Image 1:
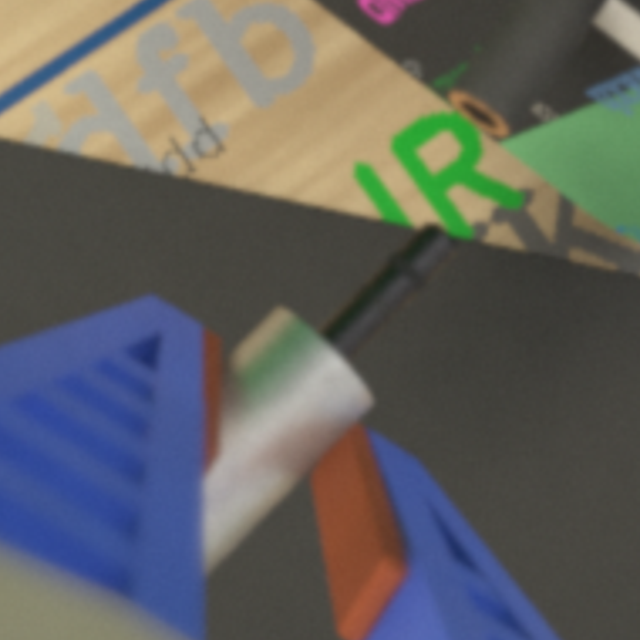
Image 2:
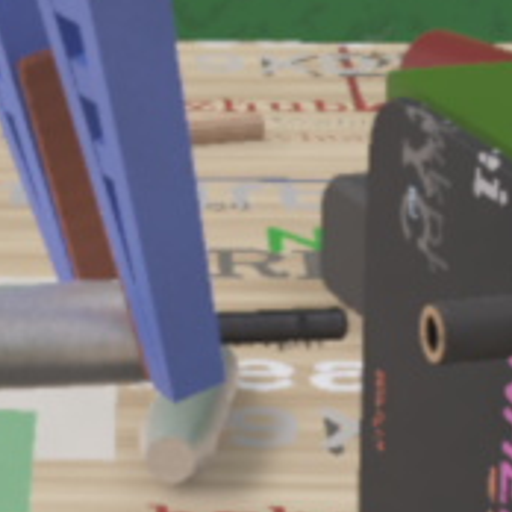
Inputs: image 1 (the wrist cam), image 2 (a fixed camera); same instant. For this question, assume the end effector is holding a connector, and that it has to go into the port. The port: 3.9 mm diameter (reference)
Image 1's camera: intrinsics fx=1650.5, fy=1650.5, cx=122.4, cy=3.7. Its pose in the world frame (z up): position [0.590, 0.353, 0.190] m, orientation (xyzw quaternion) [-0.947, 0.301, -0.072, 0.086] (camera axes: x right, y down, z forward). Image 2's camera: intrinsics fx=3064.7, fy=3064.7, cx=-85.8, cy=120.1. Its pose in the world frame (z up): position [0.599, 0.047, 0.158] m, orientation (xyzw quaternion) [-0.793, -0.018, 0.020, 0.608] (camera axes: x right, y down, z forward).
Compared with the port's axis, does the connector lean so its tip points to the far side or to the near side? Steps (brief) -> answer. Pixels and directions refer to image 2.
If it were straight, the connector would be seen about 70° from end-on
It's seen about 78° from end-on
Its back end leans 78 - 70 = 8° to the far side, so its tip points to the near side
Answer: Near side
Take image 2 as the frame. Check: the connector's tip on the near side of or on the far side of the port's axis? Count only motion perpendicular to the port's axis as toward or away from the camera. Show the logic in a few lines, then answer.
Image 2: tip at (345, 323), port at (432, 333)
Image 1: tip at (445, 233), port at (478, 114)
Let g be the gap along the axis, d the offset away from image 2's camera, and s the offset downward in image 2
s ≈ -1.8 mm
In image 2 it looks 8.4 mm out along the axis: 0.93 g + 0.37 d = 8.4
In image 1 it looks 3.4 mm across the axis (right is positive): -0.98 d + 0.2 s = 3.4
Solving: g = 10.6 mm, d = -3.8 mm
Answer: Near side
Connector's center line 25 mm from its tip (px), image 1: (226, 455)
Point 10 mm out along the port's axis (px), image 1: (410, 207)
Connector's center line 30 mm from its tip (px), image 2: (47, 335)
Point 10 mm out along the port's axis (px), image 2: (339, 342)
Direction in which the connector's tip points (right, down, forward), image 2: [1.00, -0.03, 0.08]
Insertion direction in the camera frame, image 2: [0.97, -0.07, 0.22]
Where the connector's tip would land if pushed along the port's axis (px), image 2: (444, 314)
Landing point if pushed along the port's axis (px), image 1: (518, 131)
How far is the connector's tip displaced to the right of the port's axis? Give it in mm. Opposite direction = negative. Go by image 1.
3.4
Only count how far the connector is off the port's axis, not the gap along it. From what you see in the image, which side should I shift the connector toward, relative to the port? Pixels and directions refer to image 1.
The left
